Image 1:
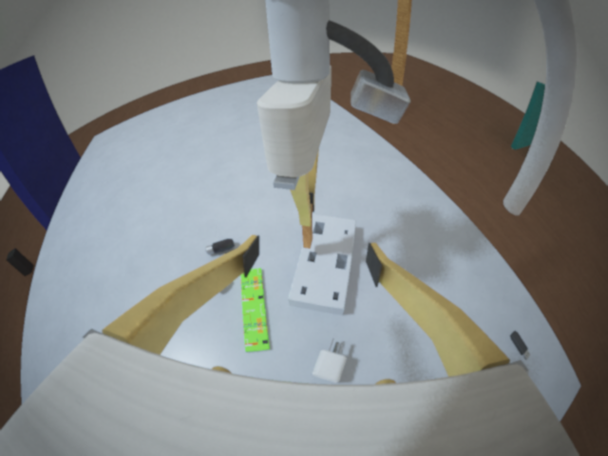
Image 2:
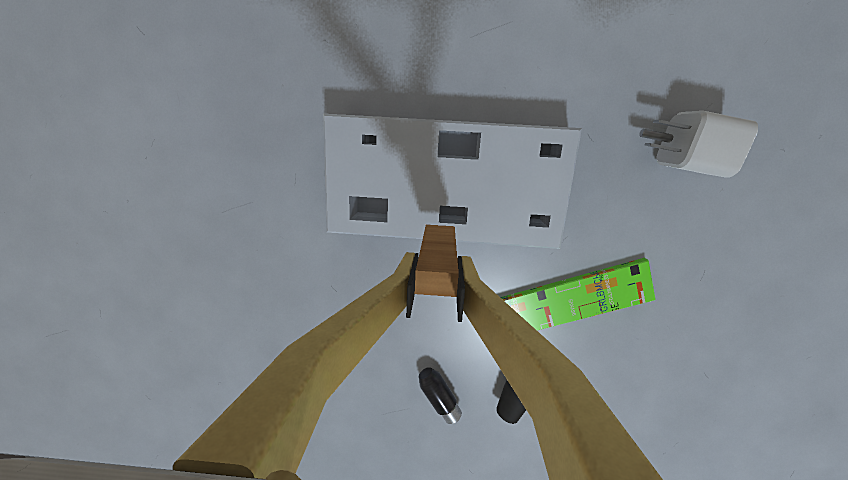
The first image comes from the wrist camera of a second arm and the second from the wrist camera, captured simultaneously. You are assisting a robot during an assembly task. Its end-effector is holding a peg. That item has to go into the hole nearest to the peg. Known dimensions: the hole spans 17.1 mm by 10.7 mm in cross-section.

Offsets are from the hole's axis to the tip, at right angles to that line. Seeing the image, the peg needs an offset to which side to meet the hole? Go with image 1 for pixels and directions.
The right
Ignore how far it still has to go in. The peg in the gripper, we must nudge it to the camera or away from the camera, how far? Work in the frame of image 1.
To the camera, 8.8 mm.
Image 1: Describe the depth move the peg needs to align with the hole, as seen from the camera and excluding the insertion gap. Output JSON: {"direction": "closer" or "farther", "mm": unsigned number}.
{"direction": "closer", "mm": 8.8}
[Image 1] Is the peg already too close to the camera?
No
